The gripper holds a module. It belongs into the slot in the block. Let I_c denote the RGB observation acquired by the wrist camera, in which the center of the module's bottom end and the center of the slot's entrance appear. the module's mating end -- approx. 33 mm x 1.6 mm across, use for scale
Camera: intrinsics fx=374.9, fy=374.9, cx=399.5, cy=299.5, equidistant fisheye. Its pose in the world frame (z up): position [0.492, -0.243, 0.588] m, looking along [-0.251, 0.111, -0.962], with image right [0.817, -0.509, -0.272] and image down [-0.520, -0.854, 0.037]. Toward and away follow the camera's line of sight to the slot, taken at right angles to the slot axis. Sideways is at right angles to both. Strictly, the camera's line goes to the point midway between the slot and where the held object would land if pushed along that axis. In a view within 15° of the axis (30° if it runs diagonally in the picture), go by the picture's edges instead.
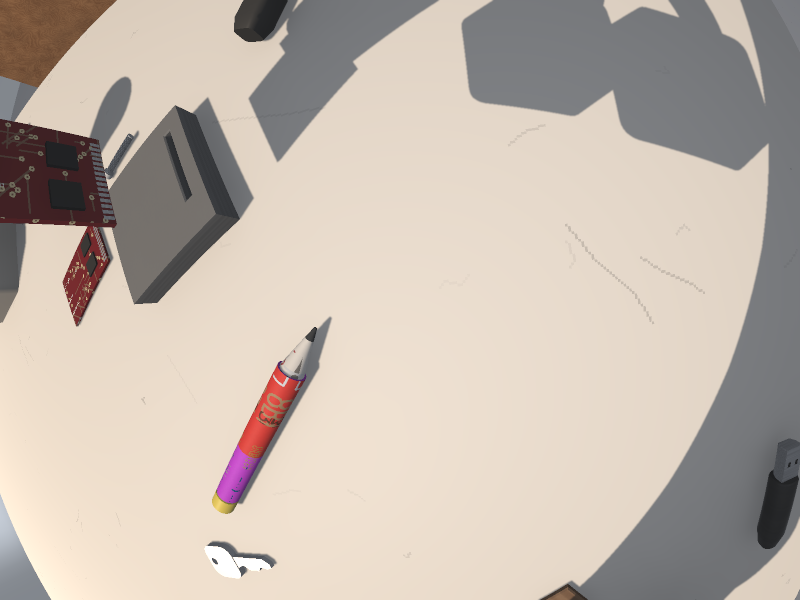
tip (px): (105, 180)
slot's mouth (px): (176, 163)
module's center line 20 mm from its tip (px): (46, 171)
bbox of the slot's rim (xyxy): [164, 130, 191, 200]
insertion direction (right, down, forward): [0.27, -0.04, 0.96]
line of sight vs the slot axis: 53°
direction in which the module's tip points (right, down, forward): [0.27, -0.08, 0.96]
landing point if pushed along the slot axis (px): (187, 199)

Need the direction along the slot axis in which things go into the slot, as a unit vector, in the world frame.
[0.00, 0.00, -1.00]

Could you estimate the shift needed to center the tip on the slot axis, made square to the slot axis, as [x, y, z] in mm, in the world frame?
[0.5, 17.8, 0.0]

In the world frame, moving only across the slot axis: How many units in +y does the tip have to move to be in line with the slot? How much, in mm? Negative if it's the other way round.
18

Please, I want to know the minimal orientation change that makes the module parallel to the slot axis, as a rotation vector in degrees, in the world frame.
[-2, 1, 0]

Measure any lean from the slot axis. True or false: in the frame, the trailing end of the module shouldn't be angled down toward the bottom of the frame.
True

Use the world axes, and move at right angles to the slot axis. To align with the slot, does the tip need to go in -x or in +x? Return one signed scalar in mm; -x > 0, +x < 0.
0

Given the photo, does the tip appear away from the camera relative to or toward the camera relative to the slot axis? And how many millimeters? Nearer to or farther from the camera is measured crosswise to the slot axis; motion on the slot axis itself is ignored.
14 mm toward

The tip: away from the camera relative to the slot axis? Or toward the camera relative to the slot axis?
toward
